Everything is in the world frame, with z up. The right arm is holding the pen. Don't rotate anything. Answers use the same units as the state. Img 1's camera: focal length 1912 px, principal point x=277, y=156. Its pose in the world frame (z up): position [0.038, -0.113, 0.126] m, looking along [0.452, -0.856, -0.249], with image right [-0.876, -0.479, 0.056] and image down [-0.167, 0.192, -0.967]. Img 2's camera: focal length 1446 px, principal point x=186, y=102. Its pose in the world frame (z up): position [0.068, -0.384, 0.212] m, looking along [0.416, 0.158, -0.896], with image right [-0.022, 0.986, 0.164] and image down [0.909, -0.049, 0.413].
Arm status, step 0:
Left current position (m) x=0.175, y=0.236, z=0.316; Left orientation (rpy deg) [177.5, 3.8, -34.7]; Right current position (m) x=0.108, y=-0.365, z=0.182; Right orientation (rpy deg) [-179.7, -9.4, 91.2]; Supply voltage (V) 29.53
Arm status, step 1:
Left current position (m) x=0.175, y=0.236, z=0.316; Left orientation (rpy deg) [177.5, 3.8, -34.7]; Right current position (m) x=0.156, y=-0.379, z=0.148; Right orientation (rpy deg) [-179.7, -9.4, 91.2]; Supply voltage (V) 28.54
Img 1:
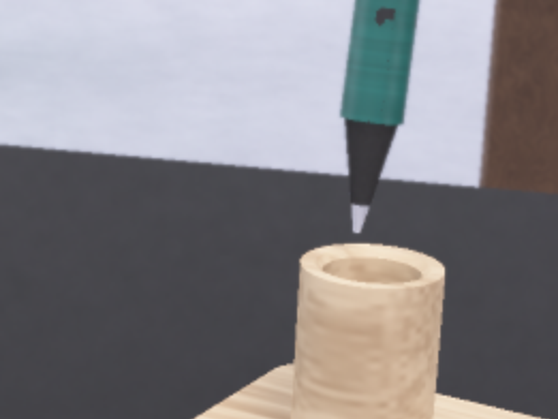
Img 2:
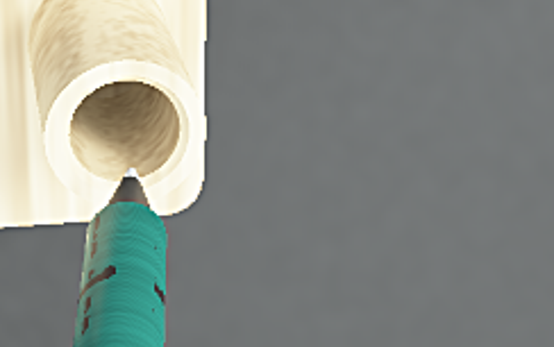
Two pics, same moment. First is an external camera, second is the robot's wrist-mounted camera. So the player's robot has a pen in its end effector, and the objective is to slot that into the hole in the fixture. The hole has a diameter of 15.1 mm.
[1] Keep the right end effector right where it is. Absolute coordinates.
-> x=0.156, y=-0.379, z=0.148
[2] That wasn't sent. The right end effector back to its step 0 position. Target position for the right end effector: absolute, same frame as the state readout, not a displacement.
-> x=0.108, y=-0.365, z=0.182
